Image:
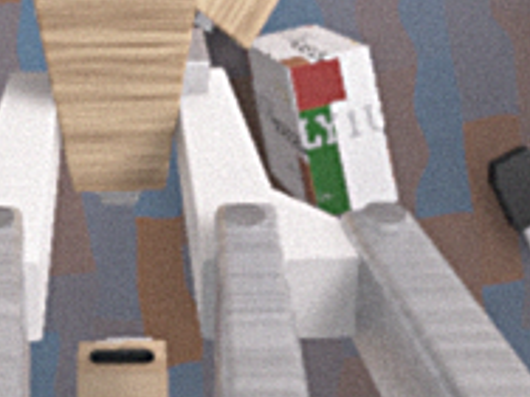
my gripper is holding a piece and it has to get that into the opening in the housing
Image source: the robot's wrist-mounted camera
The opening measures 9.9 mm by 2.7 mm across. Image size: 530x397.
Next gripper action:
It's lined up and straight, so slide it straight in.
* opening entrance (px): (121, 356)
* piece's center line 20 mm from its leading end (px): (116, 83)
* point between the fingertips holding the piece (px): (117, 100)
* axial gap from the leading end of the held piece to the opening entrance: 28.4 mm
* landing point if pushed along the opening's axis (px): (121, 356)
